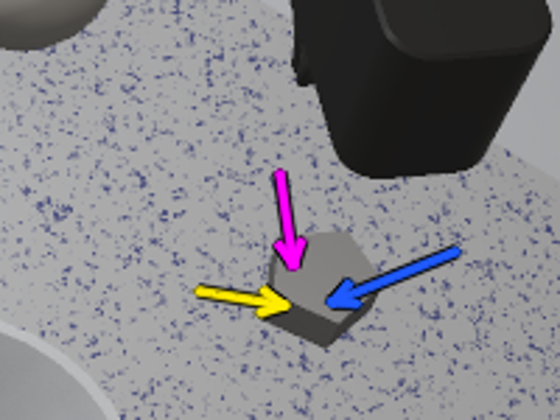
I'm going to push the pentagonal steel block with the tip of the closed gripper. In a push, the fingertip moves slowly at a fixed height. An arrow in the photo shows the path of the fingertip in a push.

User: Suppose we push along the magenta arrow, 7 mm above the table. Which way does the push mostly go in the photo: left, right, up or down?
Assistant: down

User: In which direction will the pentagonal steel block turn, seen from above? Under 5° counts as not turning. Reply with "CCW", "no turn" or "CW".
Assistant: CCW
